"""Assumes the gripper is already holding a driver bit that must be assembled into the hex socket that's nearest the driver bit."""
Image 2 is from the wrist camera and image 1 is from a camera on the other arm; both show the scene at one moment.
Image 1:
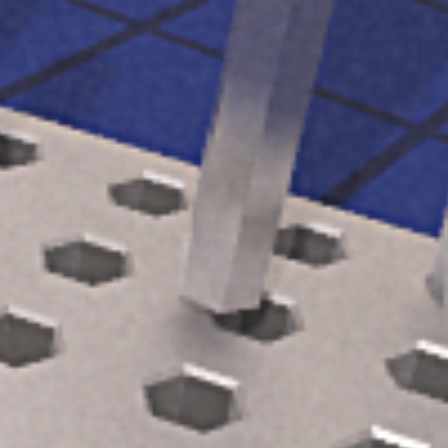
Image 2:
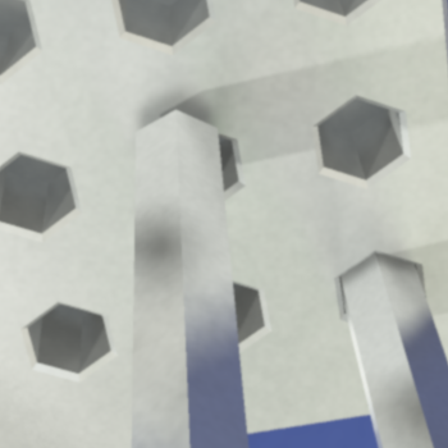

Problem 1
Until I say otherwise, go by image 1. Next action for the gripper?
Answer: Tilt the driver bit's tail end 3° to the left, pivoting on its tip. Turn it 8° anticlockwise, as seen from its tail end. Move the driver bit 4.2 mm to the right. Then slide it straight in.
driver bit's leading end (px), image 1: (217, 292)
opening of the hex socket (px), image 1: (255, 313)
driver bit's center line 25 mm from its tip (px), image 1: (267, 74)
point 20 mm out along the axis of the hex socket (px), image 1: (287, 139)
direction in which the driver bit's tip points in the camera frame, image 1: [-0.18, 0.86, 0.49]
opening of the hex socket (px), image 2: (195, 170)
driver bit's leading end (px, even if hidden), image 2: (177, 147)
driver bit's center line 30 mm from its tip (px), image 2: (185, 341)
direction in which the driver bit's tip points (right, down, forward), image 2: [-0.03, -0.48, 0.88]
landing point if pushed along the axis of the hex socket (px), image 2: (177, 139)
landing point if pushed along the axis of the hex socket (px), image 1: (215, 306)
